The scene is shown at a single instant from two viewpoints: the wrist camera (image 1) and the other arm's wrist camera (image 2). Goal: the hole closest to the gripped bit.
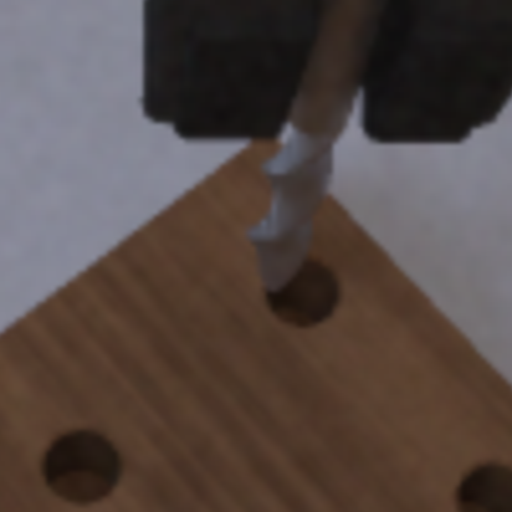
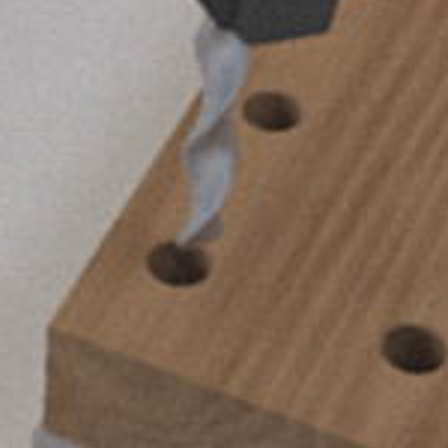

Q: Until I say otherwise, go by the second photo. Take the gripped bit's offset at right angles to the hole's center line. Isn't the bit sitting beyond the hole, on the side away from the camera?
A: No
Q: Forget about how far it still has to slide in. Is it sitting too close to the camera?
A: Yes
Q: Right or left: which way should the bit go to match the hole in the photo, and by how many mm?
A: Left, 2.3 mm
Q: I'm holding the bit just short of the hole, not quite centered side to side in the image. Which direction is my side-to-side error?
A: Rightward.
